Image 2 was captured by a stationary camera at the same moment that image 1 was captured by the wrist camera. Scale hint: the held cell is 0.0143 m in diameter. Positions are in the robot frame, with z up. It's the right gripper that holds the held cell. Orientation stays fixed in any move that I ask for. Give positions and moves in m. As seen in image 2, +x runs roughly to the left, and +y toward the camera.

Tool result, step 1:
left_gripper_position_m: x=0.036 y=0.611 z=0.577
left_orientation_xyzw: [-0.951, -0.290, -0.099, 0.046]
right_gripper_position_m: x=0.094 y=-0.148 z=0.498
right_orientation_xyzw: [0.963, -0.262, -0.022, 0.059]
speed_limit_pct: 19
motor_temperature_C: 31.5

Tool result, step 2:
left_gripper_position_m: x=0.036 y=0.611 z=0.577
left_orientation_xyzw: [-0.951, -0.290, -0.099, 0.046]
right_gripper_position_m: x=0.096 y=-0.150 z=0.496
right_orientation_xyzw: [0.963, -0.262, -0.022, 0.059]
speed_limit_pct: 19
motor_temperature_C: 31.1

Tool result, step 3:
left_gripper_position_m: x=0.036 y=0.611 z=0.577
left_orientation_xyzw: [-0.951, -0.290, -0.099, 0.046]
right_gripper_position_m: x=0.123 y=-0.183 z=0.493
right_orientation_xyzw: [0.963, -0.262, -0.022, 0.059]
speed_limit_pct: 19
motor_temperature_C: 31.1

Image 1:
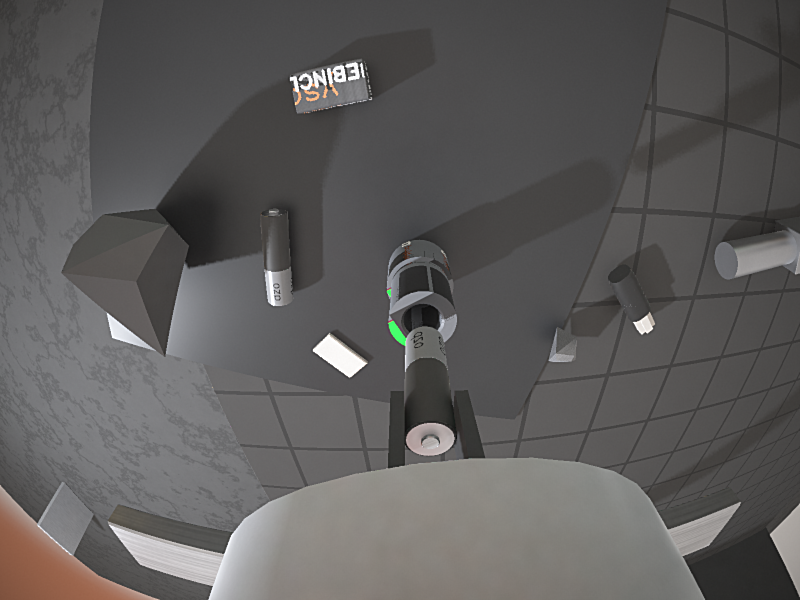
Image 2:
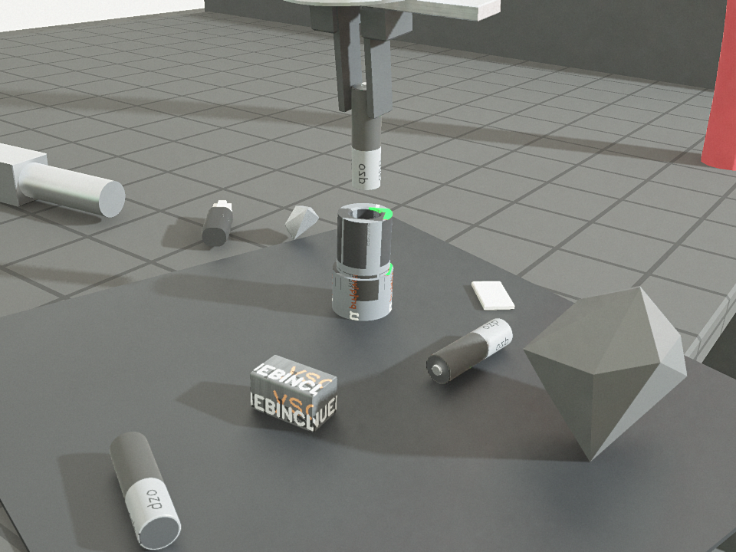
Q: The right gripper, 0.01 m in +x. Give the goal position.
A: x=0.133 y=-0.183 z=0.493
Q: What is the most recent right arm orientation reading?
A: [0.963, -0.262, -0.022, 0.059]
